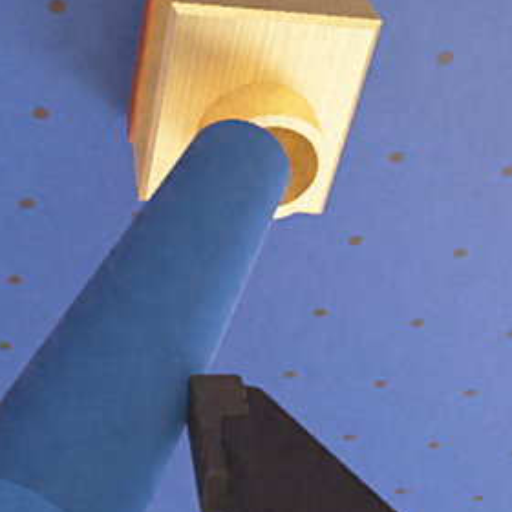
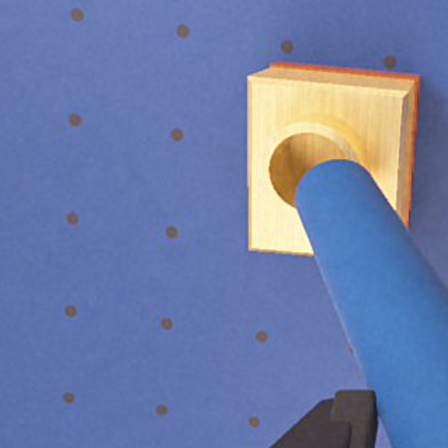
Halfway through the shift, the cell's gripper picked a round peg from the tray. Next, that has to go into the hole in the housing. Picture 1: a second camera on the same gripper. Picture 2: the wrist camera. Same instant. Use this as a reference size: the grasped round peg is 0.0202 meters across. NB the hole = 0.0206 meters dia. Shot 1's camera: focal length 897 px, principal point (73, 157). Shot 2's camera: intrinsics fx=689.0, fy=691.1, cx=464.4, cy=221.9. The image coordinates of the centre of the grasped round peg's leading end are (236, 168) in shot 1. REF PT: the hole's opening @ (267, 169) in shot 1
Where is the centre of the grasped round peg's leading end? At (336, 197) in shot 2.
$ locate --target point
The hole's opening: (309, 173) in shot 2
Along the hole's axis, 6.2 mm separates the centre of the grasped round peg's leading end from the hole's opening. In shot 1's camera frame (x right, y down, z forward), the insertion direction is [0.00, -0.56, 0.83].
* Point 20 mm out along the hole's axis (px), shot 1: (286, 232)
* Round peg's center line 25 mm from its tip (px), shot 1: (203, 225)
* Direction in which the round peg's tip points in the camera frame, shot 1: [0.37, -0.37, 0.85]
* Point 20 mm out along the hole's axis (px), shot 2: (290, 195)
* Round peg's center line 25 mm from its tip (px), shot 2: (362, 246)
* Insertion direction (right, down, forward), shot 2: [0.00, -0.31, 0.95]
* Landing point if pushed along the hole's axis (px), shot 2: (340, 190)
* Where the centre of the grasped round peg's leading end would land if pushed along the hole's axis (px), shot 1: (231, 150)
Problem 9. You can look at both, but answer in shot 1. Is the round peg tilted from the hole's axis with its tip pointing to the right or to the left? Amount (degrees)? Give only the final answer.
17° right
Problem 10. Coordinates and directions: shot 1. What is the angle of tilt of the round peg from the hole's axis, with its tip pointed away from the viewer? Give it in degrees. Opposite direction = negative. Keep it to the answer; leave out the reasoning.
+17
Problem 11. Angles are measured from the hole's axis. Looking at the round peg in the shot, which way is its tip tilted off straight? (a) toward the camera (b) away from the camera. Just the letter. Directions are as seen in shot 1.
b
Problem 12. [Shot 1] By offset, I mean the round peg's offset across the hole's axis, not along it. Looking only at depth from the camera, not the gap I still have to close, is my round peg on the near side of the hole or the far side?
It's on the near side.
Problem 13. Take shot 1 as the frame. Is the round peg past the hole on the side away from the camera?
No
